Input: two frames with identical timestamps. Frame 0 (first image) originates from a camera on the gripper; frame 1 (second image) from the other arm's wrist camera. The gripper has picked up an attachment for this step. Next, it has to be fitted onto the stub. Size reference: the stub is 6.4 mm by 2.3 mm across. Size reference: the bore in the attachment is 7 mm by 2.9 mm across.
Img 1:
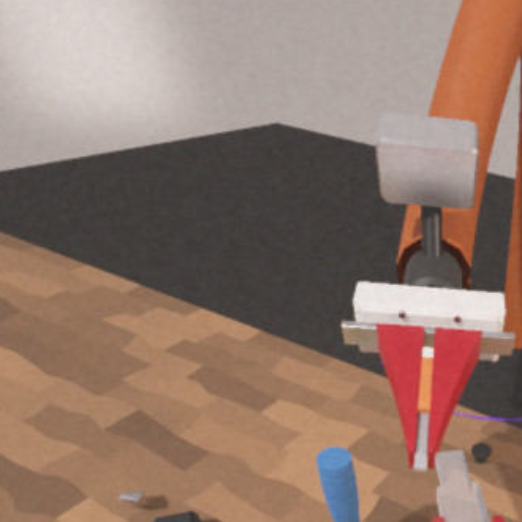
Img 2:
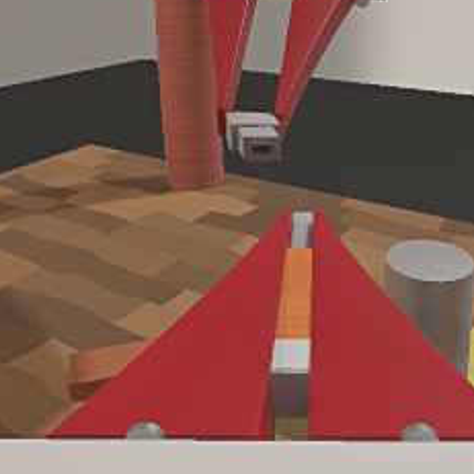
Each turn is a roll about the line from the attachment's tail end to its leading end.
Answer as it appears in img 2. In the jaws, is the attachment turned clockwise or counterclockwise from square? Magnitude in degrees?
counterclockwise, 5°

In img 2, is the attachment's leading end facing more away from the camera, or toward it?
toward

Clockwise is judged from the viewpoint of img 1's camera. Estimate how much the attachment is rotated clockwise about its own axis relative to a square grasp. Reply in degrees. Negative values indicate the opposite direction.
5
